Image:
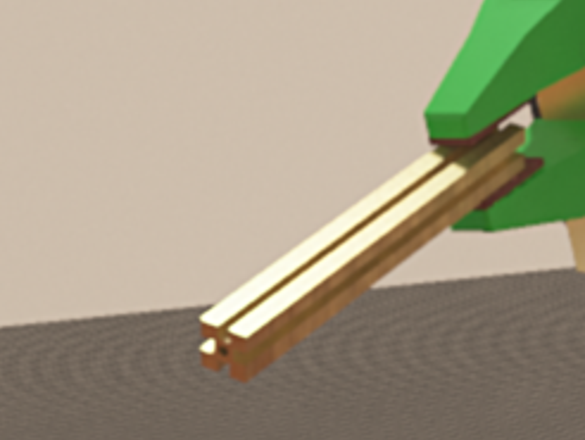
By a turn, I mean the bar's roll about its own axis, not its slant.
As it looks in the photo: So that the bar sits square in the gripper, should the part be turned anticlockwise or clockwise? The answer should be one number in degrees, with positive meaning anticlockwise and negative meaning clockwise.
+17
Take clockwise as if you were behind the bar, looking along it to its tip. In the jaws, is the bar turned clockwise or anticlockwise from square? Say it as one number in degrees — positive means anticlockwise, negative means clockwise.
+17
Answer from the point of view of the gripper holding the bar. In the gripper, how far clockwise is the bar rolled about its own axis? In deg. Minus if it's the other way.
-17
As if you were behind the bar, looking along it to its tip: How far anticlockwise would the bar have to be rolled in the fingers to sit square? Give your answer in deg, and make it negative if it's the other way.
-17
